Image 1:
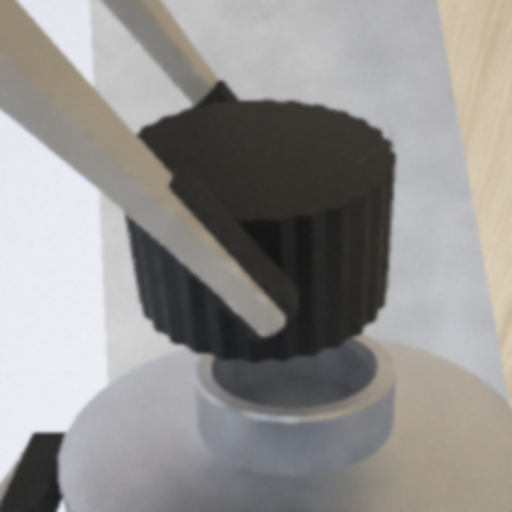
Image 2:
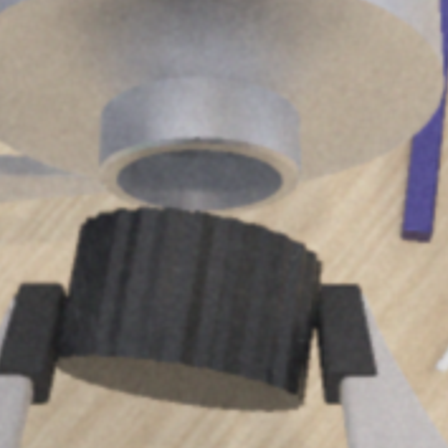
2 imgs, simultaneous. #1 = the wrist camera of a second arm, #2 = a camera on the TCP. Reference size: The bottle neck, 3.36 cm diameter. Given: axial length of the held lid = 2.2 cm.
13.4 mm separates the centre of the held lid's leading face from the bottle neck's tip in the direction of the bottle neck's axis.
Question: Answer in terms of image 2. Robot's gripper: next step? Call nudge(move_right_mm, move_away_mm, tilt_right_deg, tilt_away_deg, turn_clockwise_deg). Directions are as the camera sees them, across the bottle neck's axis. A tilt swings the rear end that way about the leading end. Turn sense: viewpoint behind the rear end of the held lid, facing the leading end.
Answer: nudge(-0.3, 4.6, 9, 0, 0)

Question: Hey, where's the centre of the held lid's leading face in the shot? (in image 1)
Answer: (264, 287)

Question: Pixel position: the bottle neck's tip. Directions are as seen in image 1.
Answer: (294, 364)

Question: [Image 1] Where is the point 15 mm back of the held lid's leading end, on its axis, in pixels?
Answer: (259, 198)

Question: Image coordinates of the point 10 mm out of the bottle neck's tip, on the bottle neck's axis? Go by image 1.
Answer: (293, 308)

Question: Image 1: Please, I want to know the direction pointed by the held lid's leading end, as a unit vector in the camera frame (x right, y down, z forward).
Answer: [0.00, 0.72, 0.69]

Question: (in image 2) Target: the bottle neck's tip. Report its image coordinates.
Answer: (199, 182)

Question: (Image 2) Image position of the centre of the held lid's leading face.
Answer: (201, 251)

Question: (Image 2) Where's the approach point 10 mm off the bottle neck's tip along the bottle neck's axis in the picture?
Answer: (199, 240)

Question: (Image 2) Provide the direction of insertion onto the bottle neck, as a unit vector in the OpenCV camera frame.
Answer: [0.00, -0.97, 0.25]

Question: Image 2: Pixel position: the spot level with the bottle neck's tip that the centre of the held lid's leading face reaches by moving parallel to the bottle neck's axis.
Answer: (201, 172)

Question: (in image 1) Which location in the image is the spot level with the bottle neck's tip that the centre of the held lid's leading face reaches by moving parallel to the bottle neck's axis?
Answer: (267, 363)

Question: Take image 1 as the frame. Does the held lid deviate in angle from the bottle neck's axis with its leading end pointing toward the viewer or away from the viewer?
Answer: Away

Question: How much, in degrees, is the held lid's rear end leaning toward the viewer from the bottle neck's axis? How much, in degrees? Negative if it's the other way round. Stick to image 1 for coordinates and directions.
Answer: 9
